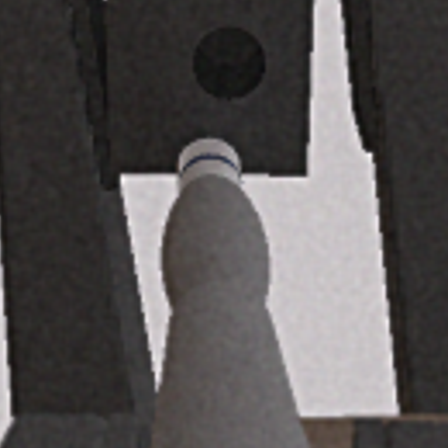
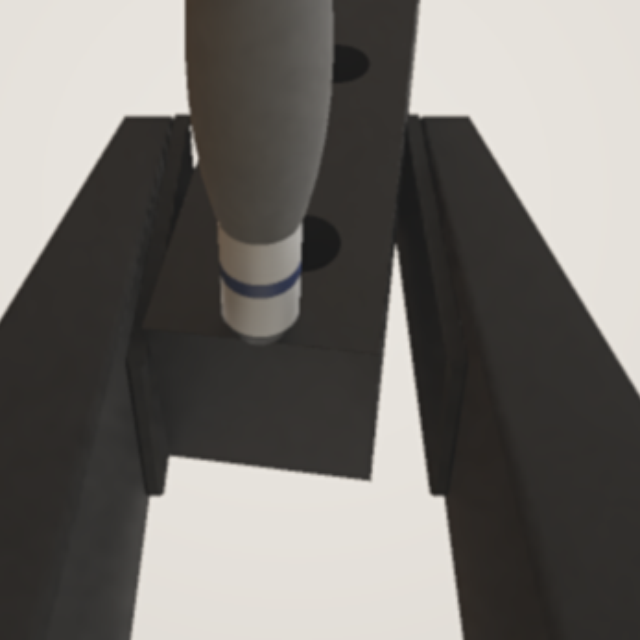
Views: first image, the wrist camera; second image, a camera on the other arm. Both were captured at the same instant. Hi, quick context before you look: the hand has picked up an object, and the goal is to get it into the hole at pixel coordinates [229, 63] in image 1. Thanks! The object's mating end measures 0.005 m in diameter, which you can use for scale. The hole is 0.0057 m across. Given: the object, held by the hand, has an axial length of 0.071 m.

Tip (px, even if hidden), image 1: (208, 162)
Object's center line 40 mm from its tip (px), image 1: (224, 385)
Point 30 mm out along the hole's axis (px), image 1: (228, 224)
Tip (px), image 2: (260, 324)
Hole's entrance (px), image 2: (301, 242)
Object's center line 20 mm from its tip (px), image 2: (258, 69)
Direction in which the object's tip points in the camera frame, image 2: [-0.02, 0.75, 0.66]
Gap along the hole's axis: 0.3 mm
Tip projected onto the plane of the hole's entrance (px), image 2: (260, 326)
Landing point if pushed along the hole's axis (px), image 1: (208, 161)
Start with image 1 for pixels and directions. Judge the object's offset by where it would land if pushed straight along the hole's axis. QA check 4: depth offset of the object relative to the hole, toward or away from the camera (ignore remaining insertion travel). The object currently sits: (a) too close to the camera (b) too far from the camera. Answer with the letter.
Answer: b
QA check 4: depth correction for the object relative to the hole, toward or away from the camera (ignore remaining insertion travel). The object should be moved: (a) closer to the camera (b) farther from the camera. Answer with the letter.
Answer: a
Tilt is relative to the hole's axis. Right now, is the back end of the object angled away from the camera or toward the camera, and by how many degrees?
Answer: Toward the camera, 3 degrees
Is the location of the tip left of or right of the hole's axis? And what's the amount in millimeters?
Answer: Left, 1.5 mm
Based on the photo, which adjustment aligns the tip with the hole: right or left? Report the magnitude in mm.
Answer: Right, 1.5 mm
